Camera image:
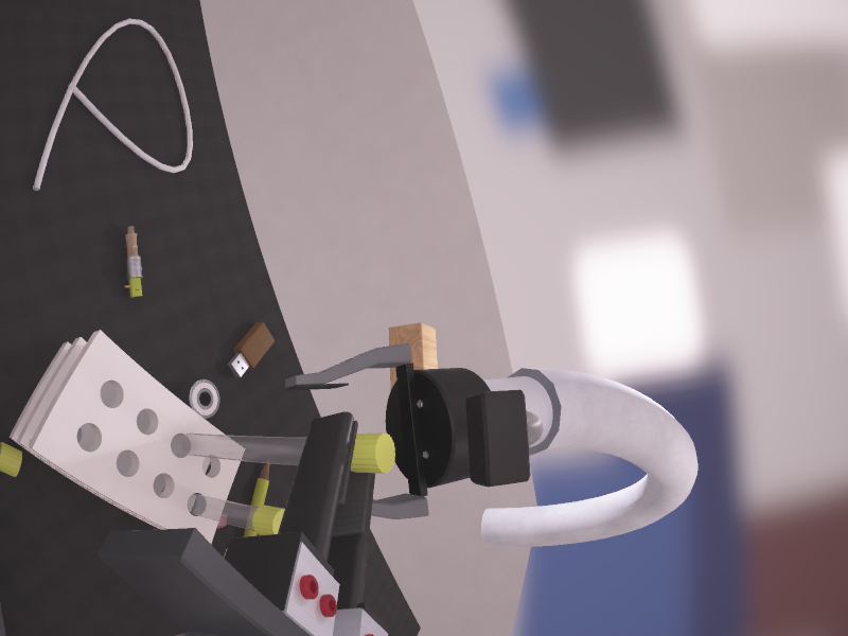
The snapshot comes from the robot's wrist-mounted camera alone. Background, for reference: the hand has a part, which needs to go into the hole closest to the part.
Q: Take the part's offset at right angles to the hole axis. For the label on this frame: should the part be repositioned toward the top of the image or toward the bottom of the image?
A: Bottom
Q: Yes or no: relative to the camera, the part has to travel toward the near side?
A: Yes
